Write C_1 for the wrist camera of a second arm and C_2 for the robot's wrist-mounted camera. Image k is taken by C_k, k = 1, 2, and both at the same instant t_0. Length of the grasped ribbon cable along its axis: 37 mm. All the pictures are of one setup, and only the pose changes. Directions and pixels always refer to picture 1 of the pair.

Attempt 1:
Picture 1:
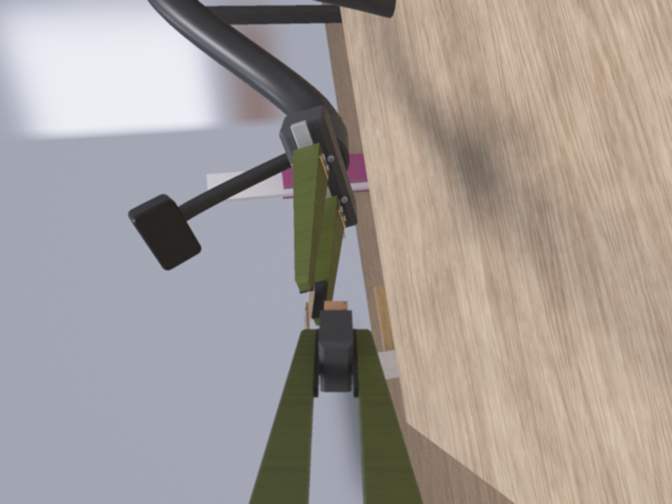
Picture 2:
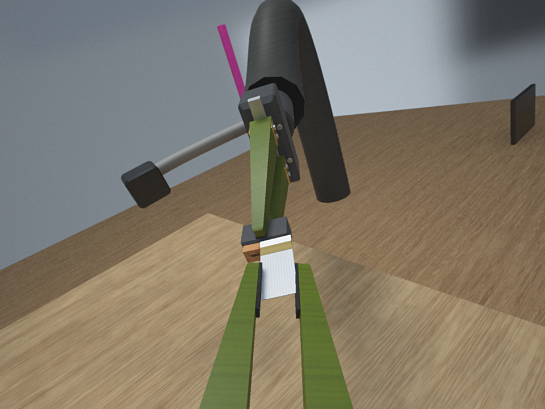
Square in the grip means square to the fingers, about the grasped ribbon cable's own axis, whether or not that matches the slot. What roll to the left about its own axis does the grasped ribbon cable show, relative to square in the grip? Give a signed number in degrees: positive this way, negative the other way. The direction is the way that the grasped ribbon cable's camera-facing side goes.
-16

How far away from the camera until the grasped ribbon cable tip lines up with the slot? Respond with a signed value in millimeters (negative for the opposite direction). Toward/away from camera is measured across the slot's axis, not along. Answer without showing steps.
-10.5

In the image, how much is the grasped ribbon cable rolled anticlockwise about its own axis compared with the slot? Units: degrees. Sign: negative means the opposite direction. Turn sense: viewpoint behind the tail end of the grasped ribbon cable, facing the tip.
-1

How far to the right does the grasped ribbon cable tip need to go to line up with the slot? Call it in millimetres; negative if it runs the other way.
12.7

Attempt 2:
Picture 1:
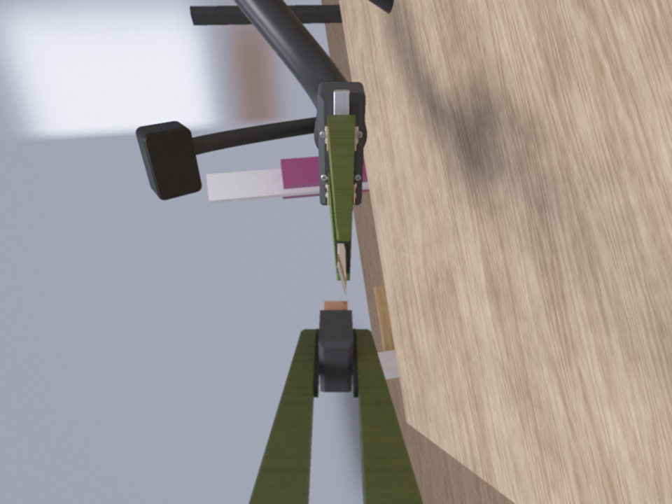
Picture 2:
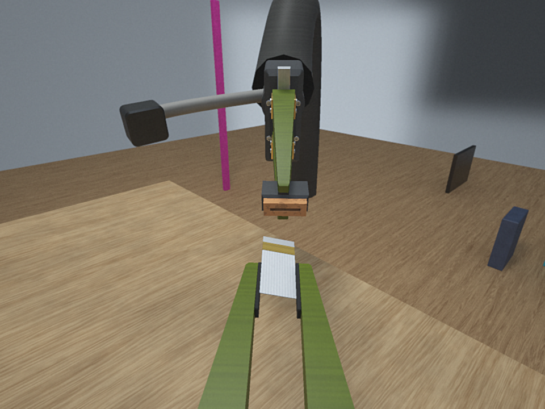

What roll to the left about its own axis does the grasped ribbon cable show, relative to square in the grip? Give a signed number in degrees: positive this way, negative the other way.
13

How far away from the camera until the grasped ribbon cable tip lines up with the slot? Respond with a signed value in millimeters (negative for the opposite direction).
3.4

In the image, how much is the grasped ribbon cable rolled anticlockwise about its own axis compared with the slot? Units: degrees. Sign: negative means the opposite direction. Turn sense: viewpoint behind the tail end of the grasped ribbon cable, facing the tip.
-13

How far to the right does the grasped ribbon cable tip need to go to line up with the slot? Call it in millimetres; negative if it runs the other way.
-2.8

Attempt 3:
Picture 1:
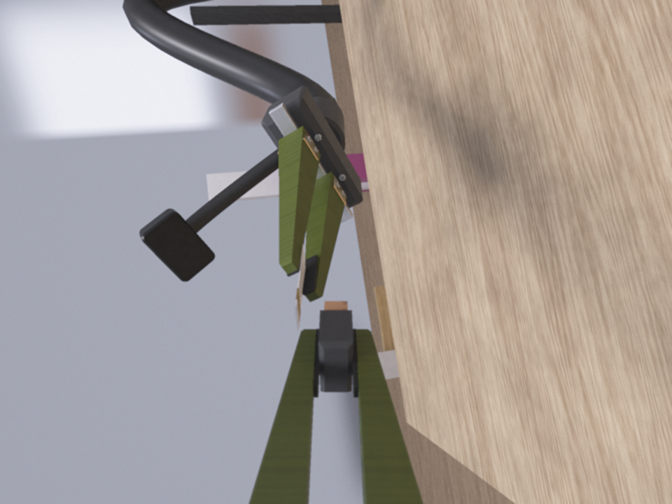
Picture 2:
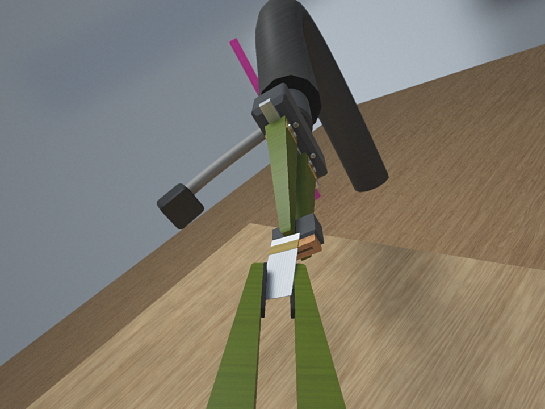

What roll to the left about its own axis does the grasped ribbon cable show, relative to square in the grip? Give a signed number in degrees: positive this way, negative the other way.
-31

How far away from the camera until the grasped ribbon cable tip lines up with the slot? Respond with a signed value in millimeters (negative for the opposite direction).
-2.0

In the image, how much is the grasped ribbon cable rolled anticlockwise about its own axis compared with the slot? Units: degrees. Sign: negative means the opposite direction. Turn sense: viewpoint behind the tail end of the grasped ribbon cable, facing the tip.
1

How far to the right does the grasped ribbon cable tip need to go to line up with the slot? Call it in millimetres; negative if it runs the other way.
16.4
